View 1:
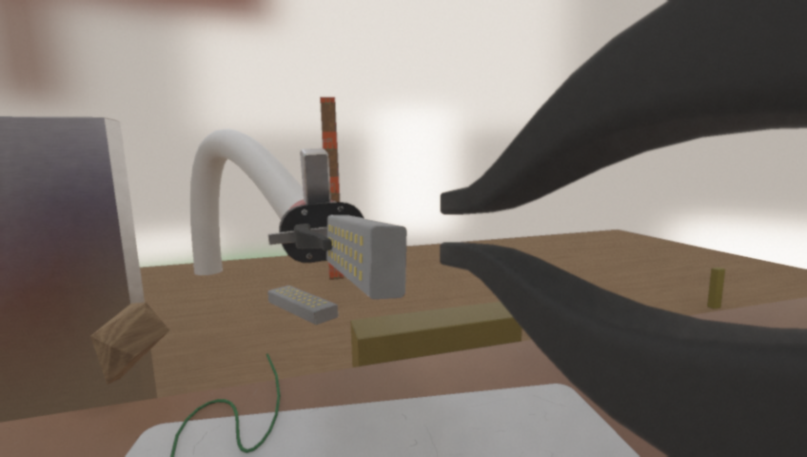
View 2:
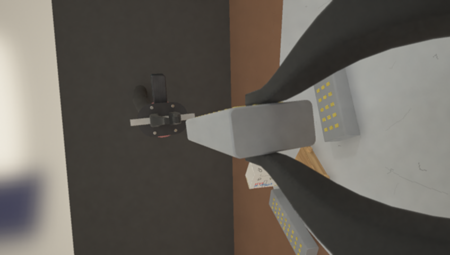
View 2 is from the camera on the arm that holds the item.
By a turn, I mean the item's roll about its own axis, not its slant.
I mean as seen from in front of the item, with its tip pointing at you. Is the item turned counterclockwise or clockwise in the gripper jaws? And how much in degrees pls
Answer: 7° clockwise
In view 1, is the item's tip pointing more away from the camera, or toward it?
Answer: Toward
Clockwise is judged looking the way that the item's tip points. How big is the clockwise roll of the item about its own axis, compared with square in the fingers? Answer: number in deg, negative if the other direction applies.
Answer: -7
